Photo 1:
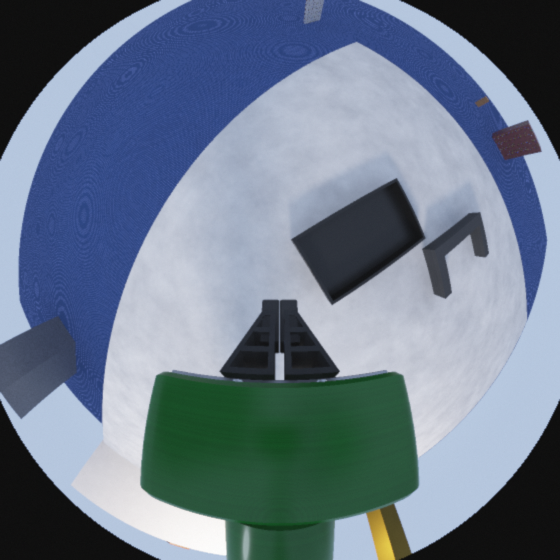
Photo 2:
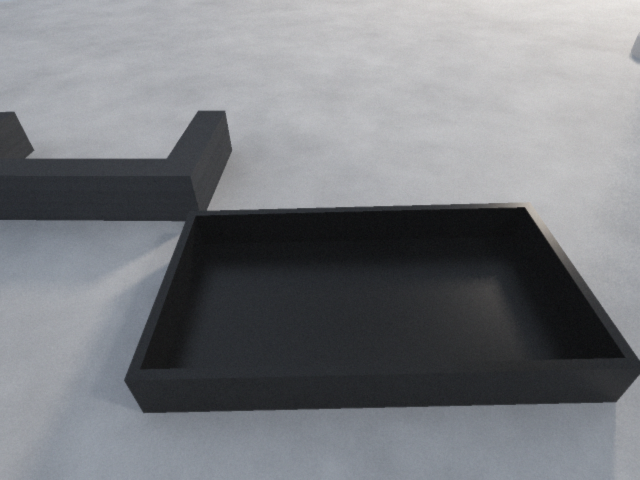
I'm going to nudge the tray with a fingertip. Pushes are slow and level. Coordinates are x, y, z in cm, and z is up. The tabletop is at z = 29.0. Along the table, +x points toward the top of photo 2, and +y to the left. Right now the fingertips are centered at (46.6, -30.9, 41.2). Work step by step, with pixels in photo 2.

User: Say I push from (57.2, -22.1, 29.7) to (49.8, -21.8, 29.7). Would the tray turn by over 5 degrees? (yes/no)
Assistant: Center of mass: (367, 298)
Path: (409, 182) to (430, 268)
Looking along the push, its line passes 3.1 cm left of the center of mass.
Pushing on the left turns it clockwise.
Answer: yes
